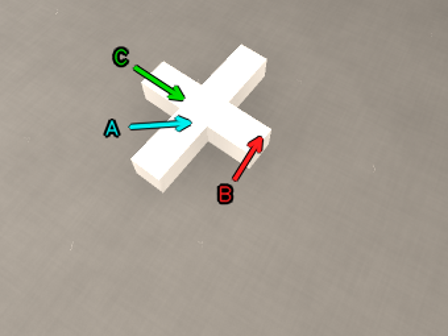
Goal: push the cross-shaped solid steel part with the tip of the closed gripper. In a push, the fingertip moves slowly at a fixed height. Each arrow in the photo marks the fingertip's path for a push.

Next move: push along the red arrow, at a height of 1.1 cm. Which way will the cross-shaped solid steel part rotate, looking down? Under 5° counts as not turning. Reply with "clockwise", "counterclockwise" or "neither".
counterclockwise
